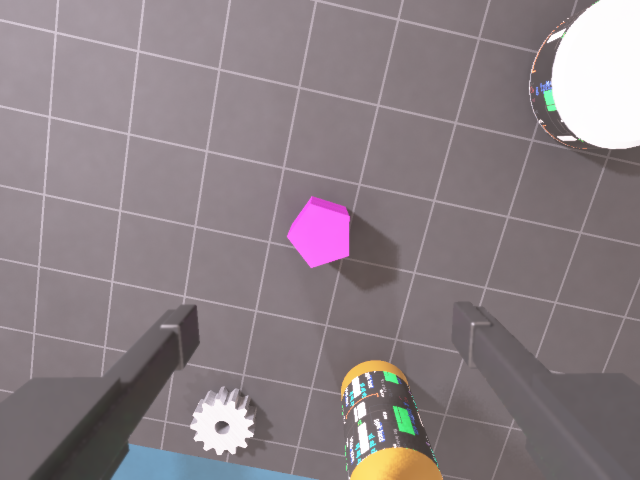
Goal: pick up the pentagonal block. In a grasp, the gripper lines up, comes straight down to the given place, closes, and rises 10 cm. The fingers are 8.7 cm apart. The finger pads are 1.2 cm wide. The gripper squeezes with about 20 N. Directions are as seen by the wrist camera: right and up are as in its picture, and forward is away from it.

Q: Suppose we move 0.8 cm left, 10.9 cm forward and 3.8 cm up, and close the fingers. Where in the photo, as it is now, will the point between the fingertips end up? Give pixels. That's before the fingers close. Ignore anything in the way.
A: (309, 225)

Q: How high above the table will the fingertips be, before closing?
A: 3.3 cm

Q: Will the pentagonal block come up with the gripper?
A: Yes

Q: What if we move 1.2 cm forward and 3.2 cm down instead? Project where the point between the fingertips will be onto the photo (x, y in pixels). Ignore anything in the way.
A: (324, 401)

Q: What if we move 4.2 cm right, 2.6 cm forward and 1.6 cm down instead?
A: (426, 350)

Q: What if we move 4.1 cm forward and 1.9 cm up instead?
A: (323, 262)

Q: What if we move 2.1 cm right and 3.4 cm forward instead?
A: (372, 306)
